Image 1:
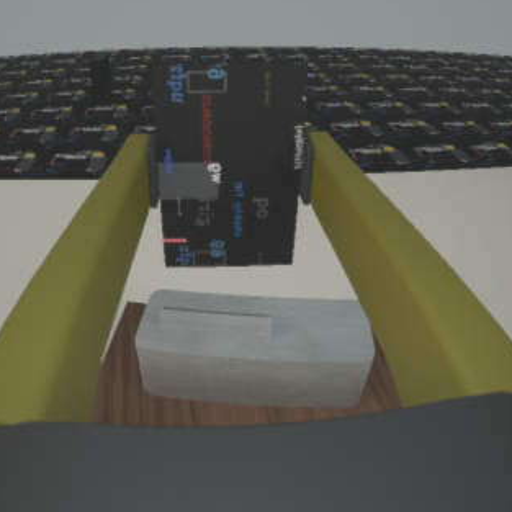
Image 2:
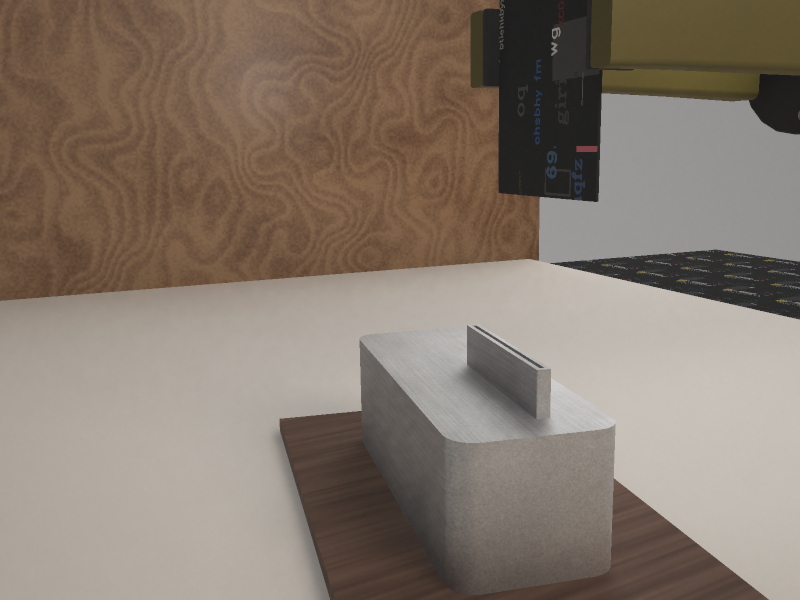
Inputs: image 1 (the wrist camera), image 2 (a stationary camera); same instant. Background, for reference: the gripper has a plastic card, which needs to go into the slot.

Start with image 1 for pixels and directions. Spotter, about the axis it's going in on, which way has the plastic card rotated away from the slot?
Counterclockwise
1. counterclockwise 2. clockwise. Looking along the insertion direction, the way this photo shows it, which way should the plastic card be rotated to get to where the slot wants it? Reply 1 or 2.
2
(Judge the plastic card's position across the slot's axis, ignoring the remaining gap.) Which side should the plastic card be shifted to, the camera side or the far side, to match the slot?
The far side, 16.1 mm.
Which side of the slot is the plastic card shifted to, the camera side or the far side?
The camera side, 16.1 mm.
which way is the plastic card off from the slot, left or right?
right
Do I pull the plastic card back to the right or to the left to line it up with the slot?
left
